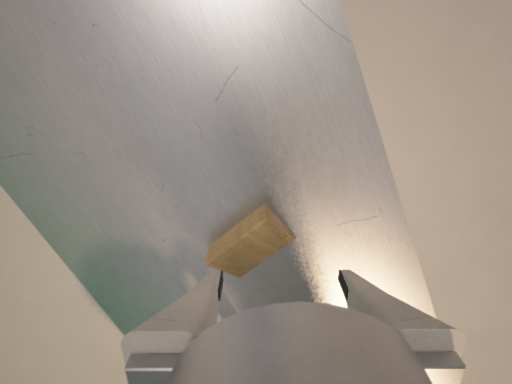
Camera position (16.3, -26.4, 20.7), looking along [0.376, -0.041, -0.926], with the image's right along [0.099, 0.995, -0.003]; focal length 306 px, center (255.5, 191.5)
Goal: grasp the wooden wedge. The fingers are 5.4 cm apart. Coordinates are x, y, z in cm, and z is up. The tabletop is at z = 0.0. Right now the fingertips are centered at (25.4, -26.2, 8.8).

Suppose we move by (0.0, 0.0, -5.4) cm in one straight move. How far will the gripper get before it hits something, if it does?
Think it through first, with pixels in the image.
Path of the gripper's tip: (280, 274) to (274, 221)
Height above the table: 8.8 cm to 3.5 cm
Nothing is in the way.
Answer: All the way
